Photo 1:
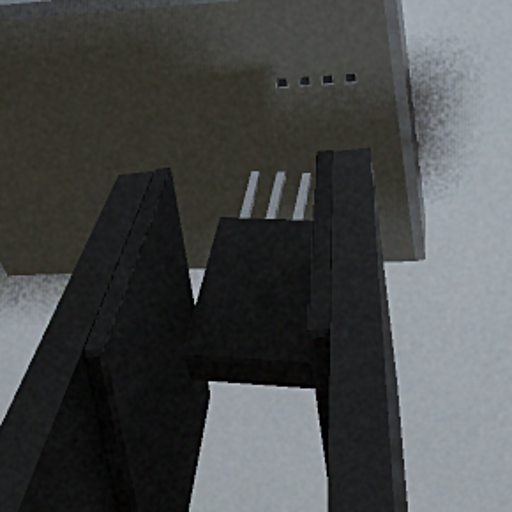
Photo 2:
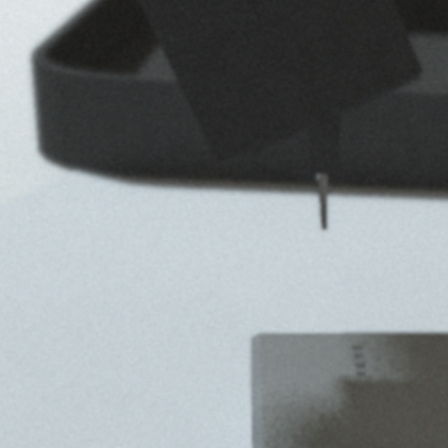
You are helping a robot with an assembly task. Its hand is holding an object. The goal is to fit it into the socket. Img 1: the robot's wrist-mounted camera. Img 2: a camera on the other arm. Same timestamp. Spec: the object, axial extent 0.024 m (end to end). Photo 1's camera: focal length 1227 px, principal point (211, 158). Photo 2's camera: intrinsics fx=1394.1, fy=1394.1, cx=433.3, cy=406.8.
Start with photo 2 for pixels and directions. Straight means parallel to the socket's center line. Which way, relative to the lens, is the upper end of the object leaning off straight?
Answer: Toward the lens
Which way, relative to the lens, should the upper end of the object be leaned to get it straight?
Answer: Away from the lens
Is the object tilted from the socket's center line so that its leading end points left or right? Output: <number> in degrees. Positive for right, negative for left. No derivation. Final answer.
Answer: +1
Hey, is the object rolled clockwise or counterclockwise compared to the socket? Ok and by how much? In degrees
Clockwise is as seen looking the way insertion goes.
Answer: clockwise, 1°
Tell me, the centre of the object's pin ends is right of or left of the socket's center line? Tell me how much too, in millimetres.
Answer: left, 5 mm
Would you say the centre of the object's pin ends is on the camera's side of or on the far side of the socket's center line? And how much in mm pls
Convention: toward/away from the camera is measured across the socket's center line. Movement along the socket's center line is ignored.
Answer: camera's side, 1 mm
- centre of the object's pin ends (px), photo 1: (294, 175)
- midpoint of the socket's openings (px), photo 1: (315, 81)
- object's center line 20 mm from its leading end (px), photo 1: (256, 340)
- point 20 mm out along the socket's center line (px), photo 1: (304, 217)
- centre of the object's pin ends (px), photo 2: (323, 214)
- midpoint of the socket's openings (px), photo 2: (359, 360)
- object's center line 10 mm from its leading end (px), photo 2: (321, 132)
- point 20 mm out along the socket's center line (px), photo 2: (364, 203)
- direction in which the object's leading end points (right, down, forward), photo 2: [-0.03, 0.85, 0.53]
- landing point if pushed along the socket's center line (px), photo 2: (320, 362)
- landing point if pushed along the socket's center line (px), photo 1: (305, 48)
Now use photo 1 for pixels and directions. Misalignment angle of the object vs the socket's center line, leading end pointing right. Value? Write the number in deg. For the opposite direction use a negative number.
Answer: +5
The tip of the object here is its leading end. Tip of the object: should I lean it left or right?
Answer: Left.
